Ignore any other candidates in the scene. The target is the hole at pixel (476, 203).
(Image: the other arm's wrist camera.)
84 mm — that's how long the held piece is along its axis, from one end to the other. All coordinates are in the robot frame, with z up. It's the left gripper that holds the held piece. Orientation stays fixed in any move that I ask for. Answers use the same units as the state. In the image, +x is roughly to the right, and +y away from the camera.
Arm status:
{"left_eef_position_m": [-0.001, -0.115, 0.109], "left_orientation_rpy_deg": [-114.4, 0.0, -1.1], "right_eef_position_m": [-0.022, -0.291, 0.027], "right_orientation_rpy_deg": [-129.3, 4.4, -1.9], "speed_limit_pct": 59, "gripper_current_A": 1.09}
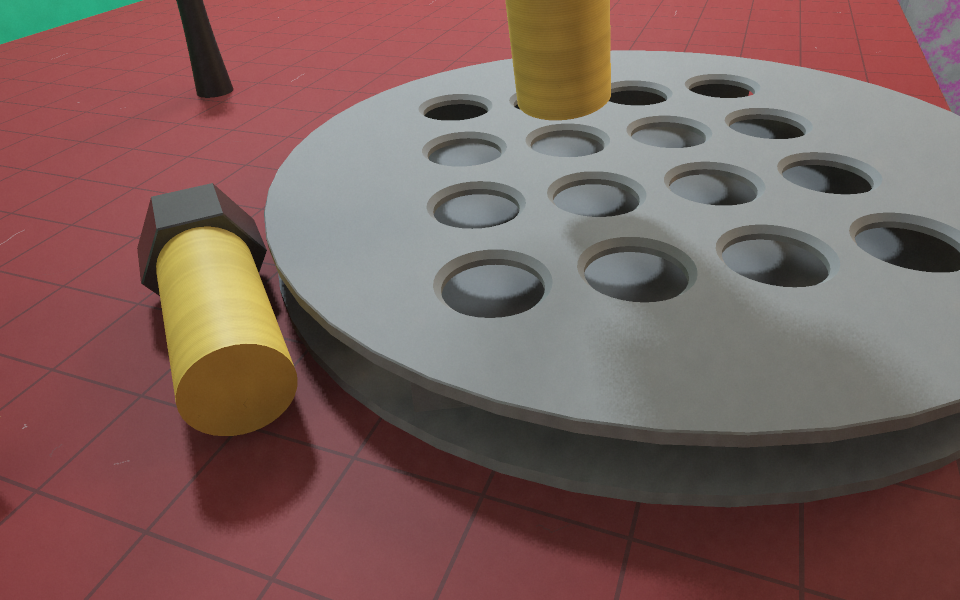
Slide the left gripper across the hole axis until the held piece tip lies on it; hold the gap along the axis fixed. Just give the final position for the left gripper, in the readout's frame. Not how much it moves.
[-0.028, -0.118, 0.109]
